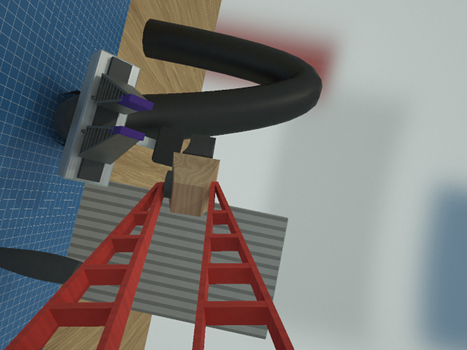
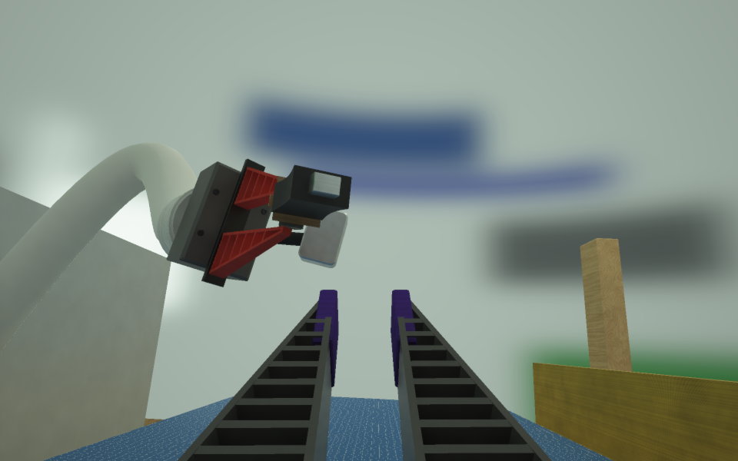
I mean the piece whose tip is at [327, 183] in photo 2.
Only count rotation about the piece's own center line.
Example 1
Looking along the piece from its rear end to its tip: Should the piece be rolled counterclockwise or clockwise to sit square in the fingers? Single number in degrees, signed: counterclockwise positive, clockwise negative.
11

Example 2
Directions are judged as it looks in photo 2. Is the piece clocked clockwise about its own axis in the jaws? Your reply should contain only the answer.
No

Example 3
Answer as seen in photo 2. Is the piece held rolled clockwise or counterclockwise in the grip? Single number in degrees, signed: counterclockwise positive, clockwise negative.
11

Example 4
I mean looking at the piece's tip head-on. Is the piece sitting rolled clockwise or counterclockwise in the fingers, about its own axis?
Counterclockwise
